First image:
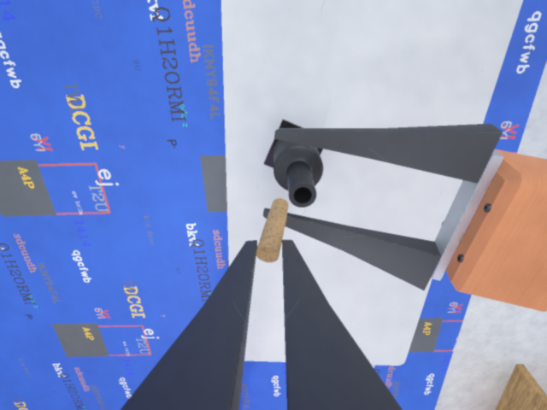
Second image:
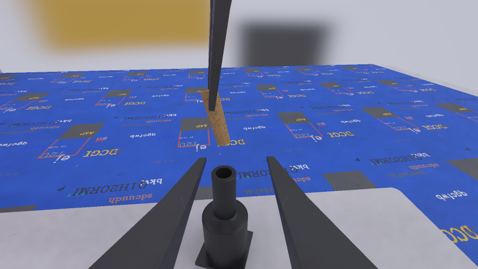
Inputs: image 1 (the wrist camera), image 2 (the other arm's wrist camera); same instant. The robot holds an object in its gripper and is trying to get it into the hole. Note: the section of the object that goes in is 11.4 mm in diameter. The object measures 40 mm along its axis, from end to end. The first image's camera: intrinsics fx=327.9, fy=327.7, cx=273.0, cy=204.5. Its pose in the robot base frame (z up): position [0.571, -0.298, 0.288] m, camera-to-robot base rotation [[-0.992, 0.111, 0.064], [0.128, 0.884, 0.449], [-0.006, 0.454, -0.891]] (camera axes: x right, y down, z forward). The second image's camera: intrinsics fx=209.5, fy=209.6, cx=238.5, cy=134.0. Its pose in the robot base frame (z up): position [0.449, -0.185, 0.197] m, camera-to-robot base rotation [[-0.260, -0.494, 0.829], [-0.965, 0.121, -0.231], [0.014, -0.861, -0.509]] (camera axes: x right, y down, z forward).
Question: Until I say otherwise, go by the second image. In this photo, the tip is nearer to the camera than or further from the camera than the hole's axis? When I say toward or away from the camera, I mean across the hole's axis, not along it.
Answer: further

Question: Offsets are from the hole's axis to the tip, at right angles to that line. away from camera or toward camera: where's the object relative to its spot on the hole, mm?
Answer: away from camera, 15 mm

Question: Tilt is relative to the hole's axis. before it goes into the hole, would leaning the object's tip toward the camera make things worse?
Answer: yes

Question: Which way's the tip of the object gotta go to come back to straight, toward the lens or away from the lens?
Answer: Away

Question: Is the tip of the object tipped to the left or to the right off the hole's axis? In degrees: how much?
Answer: 13° right

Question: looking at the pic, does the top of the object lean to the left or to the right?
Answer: left

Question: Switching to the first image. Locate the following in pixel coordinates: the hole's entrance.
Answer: (302, 195)

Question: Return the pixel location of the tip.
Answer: (280, 204)

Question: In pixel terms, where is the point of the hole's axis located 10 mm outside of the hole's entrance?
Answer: (303, 202)

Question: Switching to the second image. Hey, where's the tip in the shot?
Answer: (224, 142)

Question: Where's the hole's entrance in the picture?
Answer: (223, 172)

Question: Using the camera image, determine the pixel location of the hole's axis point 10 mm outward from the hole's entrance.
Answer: (223, 161)

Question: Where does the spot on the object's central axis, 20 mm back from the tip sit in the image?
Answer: (216, 118)

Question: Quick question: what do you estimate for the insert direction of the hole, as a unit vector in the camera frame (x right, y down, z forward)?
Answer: [-0.01, 0.86, 0.51]

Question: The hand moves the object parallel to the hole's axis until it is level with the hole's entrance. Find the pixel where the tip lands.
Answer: (224, 160)

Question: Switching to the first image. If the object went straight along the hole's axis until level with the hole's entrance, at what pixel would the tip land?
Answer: (280, 193)

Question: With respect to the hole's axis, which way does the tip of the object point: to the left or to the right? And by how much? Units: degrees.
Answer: 12° right
